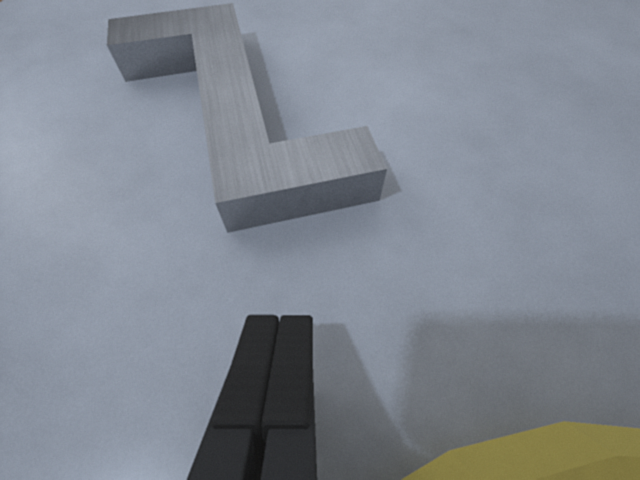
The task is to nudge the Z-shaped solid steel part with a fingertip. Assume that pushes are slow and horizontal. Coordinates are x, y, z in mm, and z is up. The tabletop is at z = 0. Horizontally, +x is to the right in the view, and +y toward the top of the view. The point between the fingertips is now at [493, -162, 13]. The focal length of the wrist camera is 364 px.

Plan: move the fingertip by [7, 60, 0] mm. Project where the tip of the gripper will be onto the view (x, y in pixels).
[309, 166]

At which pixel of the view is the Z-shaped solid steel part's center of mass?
[230, 100]

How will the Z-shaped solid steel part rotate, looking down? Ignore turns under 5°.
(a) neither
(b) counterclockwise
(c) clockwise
b
